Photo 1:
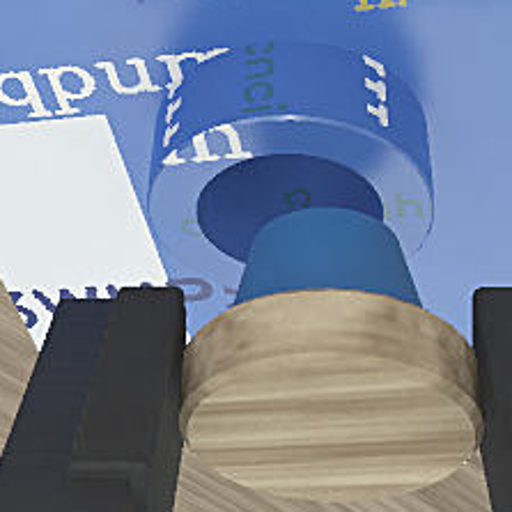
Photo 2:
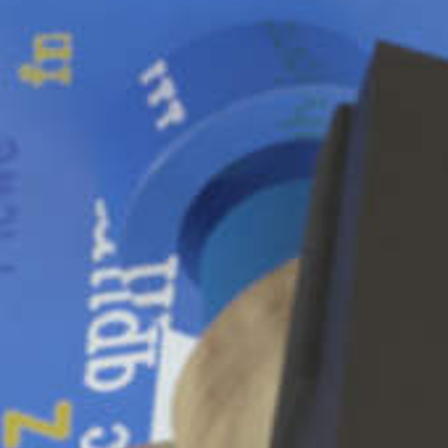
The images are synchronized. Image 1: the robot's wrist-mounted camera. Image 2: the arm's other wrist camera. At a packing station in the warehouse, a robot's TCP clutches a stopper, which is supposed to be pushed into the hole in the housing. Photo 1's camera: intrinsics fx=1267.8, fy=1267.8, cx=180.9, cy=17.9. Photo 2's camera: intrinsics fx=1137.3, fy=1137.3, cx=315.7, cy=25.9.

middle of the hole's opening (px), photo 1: (289, 215)
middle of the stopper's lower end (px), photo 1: (325, 251)
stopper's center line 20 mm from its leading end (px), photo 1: (328, 399)
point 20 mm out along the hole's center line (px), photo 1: (288, 346)
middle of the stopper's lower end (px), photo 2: (285, 248)
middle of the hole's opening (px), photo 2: (284, 225)
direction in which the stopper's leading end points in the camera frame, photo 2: [-0.36, -0.53, 0.77]
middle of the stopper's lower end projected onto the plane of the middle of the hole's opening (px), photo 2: (260, 192)
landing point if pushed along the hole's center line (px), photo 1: (324, 195)
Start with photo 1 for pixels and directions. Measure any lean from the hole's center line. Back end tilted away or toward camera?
away
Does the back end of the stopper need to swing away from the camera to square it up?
No
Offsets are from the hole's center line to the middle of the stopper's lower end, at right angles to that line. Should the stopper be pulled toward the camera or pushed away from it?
pushed
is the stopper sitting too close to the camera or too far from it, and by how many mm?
too close to the camera, 4.3 mm
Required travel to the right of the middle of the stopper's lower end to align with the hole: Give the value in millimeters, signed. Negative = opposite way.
-4.7
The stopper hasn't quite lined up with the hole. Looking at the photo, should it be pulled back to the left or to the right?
It should be pulled back to the left.
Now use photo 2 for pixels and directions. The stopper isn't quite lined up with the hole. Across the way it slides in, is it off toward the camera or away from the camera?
toward
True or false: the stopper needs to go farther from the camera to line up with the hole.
True
